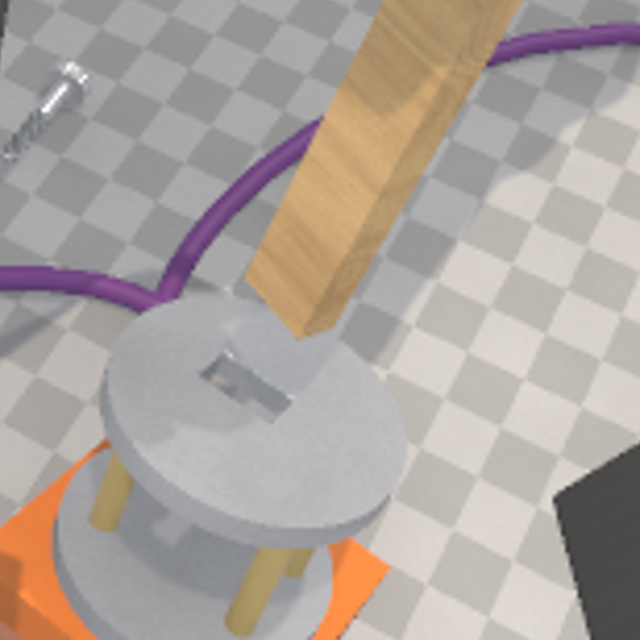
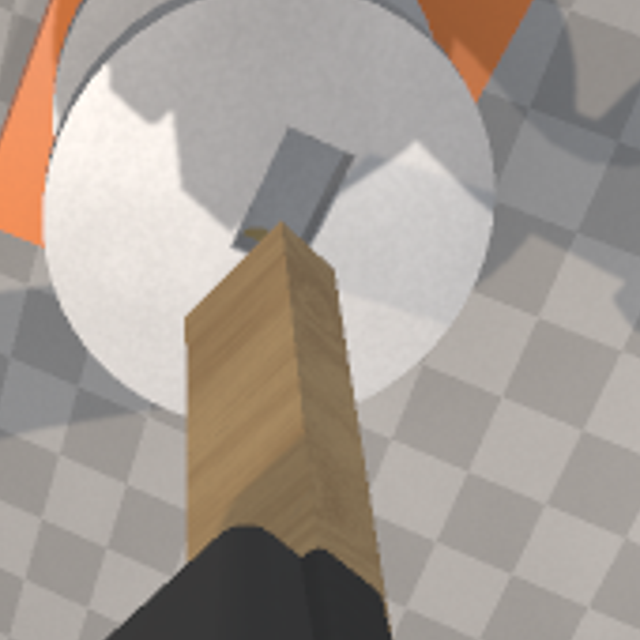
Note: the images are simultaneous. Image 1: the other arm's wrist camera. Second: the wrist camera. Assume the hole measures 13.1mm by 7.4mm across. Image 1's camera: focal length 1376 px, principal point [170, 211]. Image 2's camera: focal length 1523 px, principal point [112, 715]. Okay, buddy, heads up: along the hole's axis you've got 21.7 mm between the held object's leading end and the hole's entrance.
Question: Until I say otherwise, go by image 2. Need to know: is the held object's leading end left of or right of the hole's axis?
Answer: Left

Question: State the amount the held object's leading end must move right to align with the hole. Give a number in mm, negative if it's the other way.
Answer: +5

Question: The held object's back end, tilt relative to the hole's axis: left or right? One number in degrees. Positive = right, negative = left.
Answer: -3

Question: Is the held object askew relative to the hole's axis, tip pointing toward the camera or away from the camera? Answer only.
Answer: Toward

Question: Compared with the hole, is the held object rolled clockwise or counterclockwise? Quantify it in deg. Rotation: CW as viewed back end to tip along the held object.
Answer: Clockwise, 18°

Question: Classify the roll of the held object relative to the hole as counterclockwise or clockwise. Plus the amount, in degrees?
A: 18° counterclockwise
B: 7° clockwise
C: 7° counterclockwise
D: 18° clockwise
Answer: D
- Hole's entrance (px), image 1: [246, 386]
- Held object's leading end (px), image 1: [288, 302]
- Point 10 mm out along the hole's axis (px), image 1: [266, 339]
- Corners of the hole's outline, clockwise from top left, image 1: [198, 373], [224, 351], [293, 399], [269, 422]
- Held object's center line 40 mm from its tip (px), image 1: [410, 76]
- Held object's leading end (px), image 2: [258, 292]
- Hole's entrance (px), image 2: [292, 203]
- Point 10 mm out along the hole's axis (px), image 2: [302, 241]
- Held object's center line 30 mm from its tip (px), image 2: [273, 477]
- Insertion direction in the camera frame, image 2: [0.00, -0.63, 0.77]
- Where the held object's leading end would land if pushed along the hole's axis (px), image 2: [243, 205]
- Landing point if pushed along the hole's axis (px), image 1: [242, 409]

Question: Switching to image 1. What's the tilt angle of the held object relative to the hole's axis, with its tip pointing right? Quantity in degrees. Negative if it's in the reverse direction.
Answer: -4

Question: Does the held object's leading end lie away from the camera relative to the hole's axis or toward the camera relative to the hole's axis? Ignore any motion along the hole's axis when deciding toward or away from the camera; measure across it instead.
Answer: Toward

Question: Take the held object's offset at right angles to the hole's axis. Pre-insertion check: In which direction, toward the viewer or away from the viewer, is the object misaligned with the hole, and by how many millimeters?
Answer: Toward the viewer, 5 mm
